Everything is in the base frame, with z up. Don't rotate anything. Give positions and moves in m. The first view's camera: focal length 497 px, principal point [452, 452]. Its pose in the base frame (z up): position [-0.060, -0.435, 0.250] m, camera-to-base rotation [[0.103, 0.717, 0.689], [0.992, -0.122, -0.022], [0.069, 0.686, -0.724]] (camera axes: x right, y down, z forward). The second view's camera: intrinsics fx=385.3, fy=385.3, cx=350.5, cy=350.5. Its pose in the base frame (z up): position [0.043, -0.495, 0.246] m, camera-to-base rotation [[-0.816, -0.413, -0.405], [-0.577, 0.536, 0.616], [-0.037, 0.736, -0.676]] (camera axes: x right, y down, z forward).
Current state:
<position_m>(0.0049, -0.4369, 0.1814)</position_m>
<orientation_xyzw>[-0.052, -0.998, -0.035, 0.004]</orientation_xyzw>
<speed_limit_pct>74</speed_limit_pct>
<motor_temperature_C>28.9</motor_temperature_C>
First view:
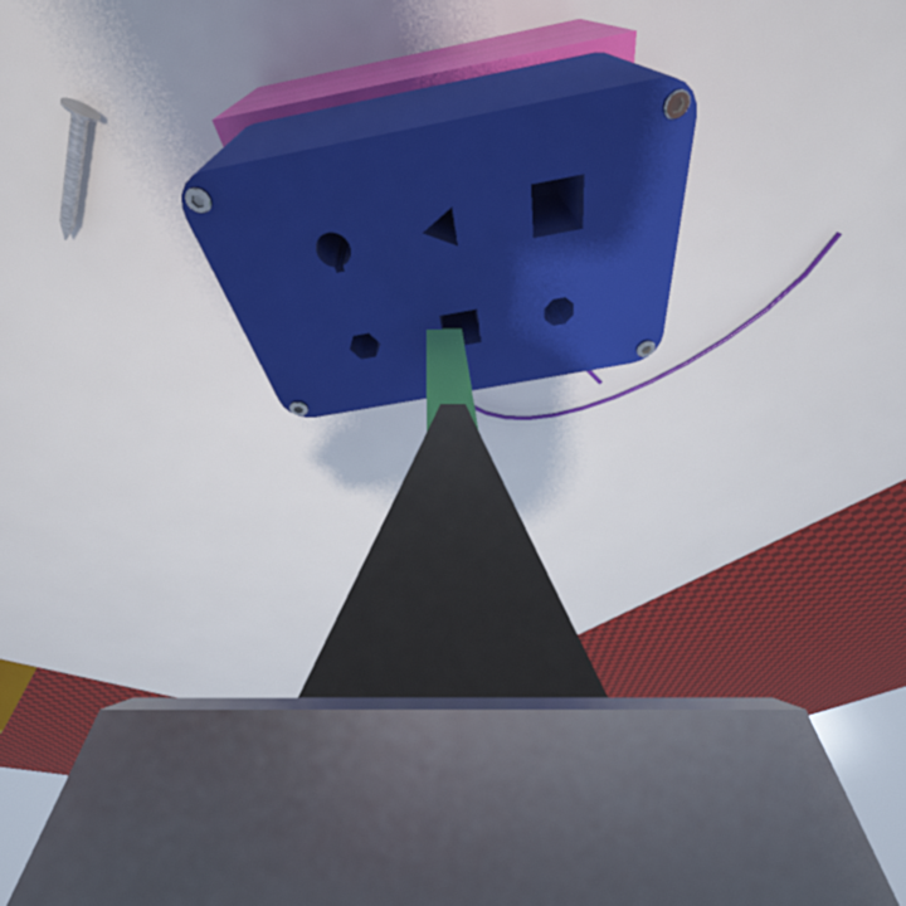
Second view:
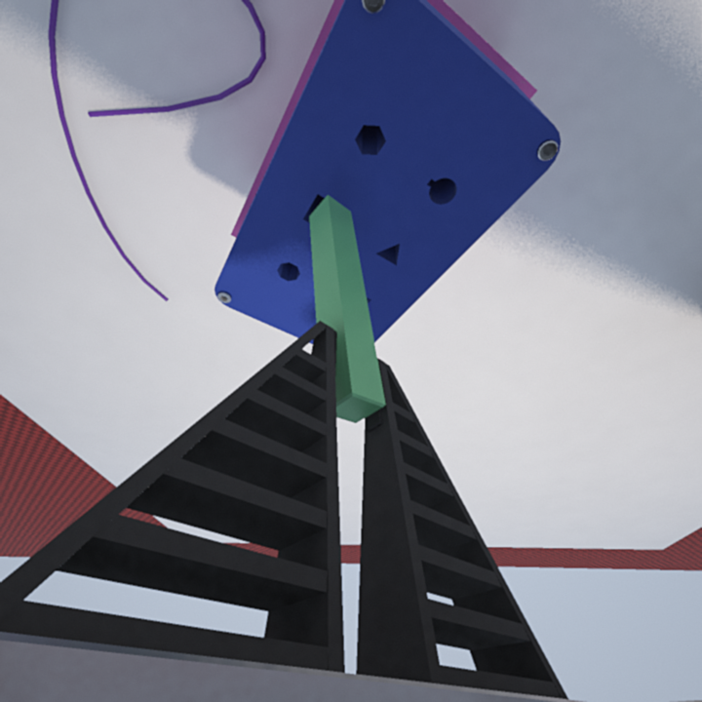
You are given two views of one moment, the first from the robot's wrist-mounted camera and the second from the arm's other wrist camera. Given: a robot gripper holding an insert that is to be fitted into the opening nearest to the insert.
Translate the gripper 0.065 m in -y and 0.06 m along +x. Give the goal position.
(0.0649, -0.5019, 0.1814)
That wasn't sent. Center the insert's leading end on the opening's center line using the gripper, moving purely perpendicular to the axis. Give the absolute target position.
(0.0046, -0.4315, 0.1814)
